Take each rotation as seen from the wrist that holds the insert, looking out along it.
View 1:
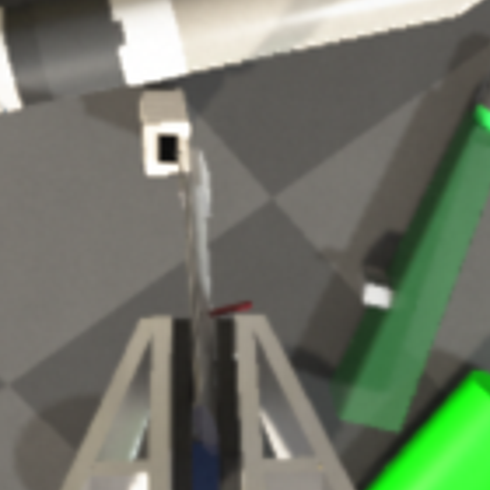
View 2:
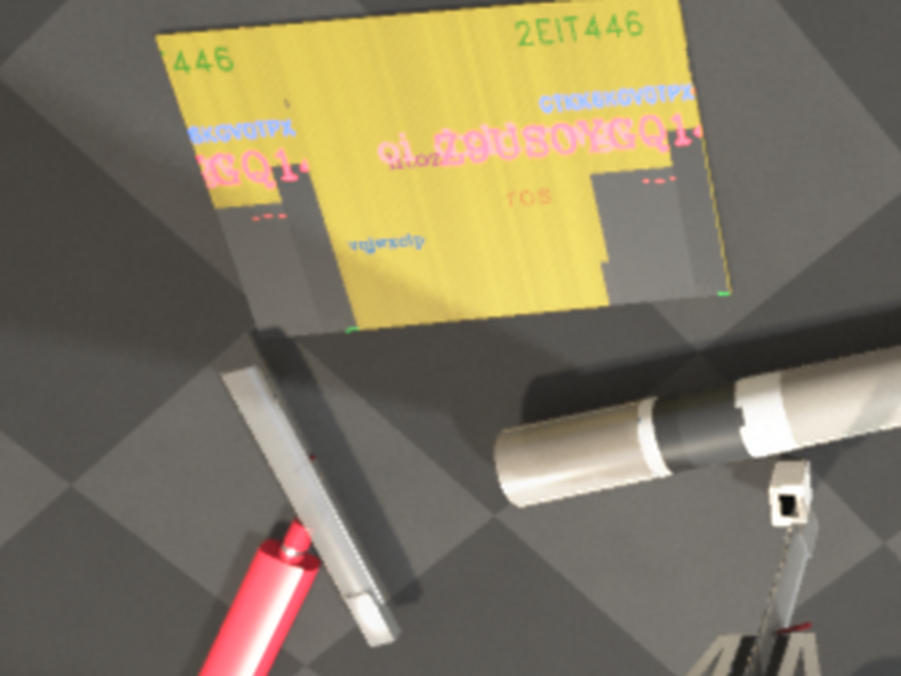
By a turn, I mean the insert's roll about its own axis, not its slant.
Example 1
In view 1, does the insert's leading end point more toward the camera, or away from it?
away
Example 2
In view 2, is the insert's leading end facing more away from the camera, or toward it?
away
